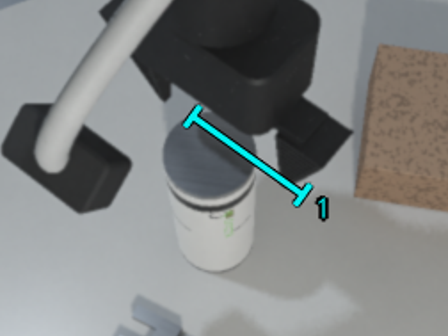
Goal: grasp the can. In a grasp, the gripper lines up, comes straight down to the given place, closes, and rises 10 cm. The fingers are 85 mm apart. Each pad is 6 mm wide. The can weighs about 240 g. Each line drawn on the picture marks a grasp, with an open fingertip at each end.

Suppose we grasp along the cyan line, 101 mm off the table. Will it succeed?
No
